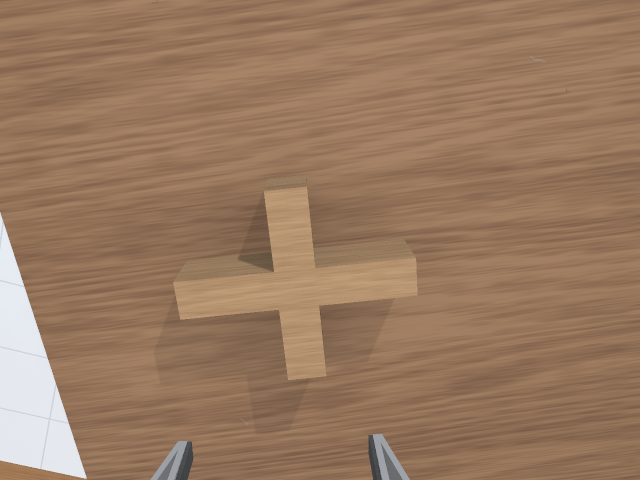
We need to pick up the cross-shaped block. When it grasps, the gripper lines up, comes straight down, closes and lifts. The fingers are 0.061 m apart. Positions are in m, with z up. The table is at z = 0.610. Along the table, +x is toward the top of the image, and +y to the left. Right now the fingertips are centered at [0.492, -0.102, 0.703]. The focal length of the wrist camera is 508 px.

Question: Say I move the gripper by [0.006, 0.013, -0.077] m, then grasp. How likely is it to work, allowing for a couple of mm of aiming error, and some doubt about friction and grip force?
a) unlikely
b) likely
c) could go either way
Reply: c
